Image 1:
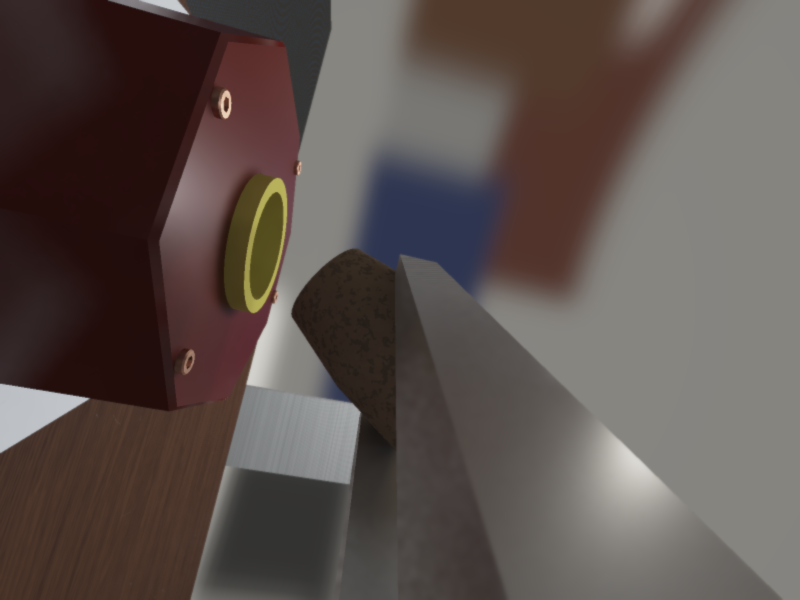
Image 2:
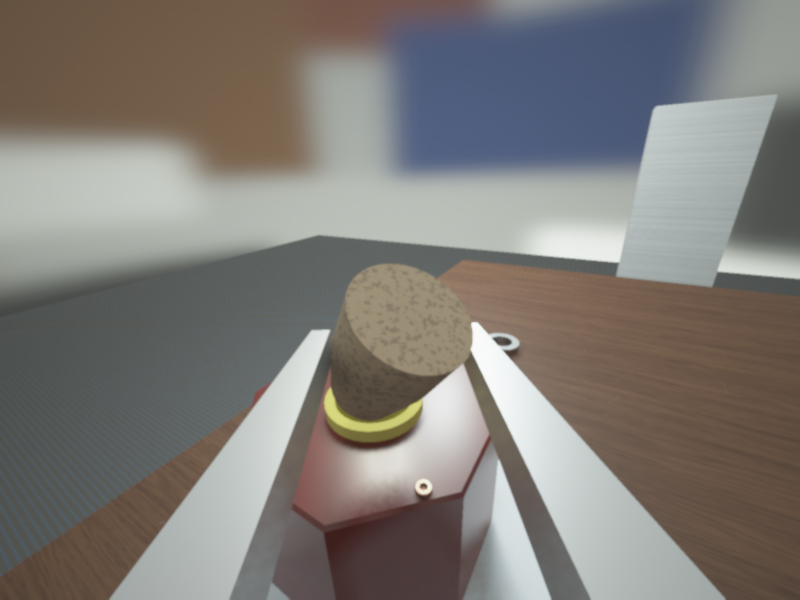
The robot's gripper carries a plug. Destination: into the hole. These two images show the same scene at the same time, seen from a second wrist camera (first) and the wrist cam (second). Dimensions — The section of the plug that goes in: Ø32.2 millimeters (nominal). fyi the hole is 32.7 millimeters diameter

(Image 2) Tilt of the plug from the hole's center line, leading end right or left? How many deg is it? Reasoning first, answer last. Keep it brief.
Leading end at (366, 384)
30 mm back along its center line: (399, 334)
If it were straight, that would be at (359, 300)
The difference has a component of 35.1 px right
At about 3.54 px/mm, that's 35.1 / 3.54 = 9.9 mm
Its back end leans asin(9.9 / 30) = 19° that way, so its leading end points left
Answer: left, 19°
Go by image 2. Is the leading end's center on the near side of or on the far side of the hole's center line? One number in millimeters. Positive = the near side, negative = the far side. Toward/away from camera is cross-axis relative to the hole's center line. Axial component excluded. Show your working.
Image 2: leading end at (366, 384), hole at (374, 395)
Image 1: leading end at (328, 285), hole at (268, 246)
Let g be the gap along the axis, d the offset away from image 2's camera, and s the offset to the right in image 2
s ≈ -2.4 mm
In image 2 it looks 3.6 mm out along the axis: 0.79 g + 0.61 d + 0.01 s = 3.6
In image 1 it looks 15.8 mm out along the axis: 0.97 g + 0.21 d + 0.09 s = 15.8
Solving: g = 21.2 mm, d = -21.5 mm
Answer: 21.5
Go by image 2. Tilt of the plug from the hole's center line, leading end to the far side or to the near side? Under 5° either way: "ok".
far side
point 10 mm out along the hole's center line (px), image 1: (301, 254)
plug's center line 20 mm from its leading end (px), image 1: (385, 338)
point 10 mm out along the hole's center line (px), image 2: (372, 374)
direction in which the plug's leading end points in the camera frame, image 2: [-0.36, 0.63, 0.69]
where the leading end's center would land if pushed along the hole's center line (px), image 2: (371, 434)
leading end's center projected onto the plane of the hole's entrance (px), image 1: (243, 267)
